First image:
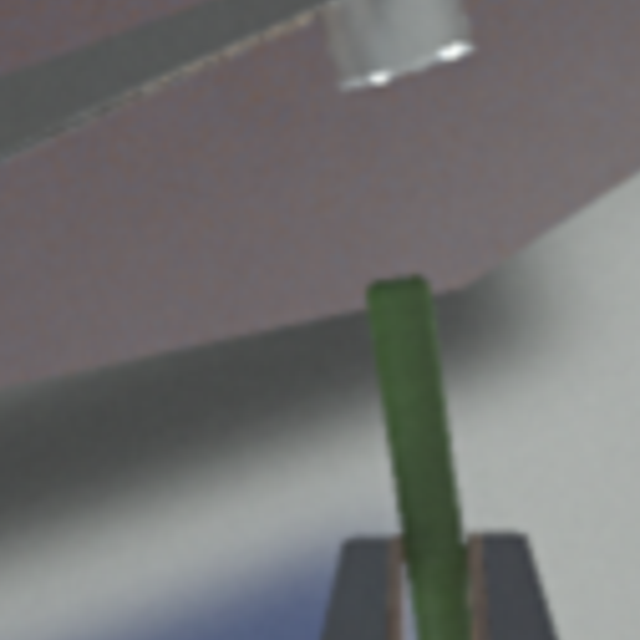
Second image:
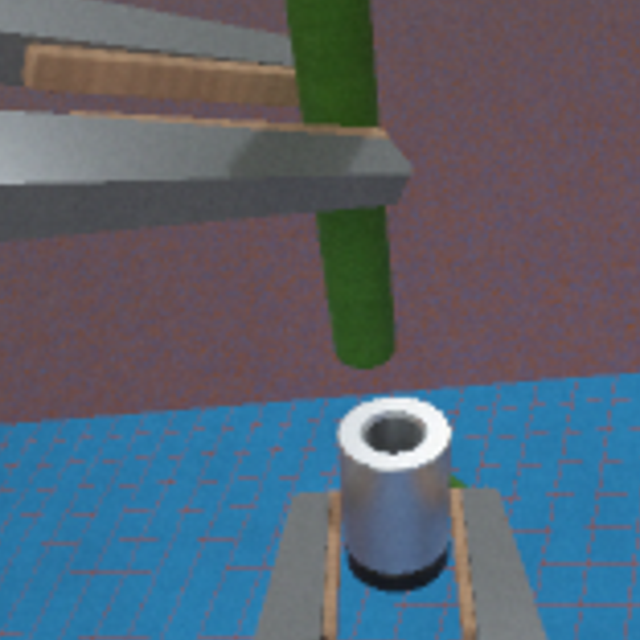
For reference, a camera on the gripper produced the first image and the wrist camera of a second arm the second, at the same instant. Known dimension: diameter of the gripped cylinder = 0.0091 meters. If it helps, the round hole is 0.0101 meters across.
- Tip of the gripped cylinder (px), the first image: (396, 278)
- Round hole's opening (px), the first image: (407, 69)
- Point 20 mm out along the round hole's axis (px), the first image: (446, 210)
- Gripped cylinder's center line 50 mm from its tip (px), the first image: (445, 625)
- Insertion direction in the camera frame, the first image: [-0.28, -0.92, -0.28]
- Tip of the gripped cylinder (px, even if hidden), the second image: (365, 351)
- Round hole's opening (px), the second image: (394, 431)
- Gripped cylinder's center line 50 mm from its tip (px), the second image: (331, 32)
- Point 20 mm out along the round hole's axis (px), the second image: (391, 335)
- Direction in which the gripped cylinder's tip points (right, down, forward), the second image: [0.04, 0.58, 0.81]
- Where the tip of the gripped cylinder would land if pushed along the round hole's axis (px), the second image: (372, 482)
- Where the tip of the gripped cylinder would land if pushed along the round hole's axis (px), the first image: (339, 86)
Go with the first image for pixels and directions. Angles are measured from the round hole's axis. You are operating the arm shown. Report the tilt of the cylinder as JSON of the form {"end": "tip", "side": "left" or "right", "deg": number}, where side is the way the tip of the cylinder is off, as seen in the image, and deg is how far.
{"end": "tip", "side": "right", "deg": 8}
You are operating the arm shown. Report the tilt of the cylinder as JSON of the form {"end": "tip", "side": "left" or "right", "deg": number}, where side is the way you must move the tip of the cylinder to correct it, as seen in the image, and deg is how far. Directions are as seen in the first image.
{"end": "tip", "side": "left", "deg": 8}
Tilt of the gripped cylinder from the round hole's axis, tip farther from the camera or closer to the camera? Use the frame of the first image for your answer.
Farther
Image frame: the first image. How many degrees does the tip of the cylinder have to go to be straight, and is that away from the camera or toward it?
7°, toward the camera
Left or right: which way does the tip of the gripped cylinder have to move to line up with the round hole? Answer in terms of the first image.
Right
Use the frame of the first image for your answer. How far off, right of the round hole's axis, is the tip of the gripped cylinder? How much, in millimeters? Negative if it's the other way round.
-9.5
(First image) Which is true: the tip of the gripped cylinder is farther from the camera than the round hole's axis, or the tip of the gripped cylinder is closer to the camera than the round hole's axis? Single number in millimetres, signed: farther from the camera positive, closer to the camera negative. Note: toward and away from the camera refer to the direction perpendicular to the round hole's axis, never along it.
-9.4
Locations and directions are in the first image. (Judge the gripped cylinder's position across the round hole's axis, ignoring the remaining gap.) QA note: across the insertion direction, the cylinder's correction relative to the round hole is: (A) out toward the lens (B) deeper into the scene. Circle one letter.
B
